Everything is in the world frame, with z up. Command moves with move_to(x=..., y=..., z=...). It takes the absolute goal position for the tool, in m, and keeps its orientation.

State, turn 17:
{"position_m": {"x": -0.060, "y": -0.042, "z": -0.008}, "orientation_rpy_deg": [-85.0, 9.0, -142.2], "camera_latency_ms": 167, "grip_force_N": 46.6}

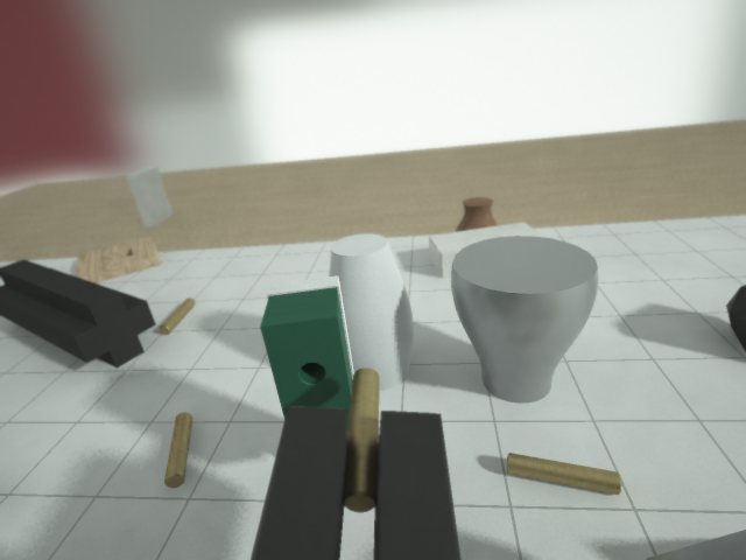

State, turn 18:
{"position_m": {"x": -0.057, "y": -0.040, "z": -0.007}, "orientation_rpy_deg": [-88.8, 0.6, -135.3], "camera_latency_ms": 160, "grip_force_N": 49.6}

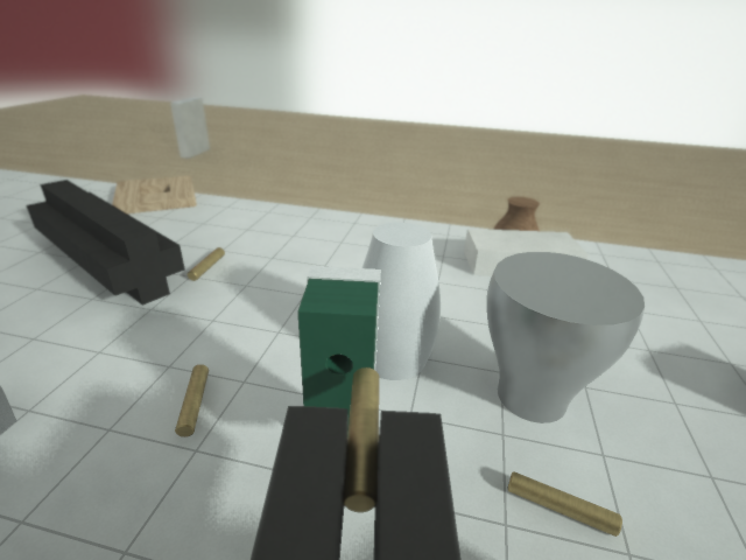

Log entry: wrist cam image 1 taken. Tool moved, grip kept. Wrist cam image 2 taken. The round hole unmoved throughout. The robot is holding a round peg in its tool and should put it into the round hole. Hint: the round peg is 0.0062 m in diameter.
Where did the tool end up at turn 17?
{"x": -0.060, "y": -0.042, "z": -0.008}
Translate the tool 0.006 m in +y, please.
move_to(x=-0.057, y=-0.034, z=-0.007)
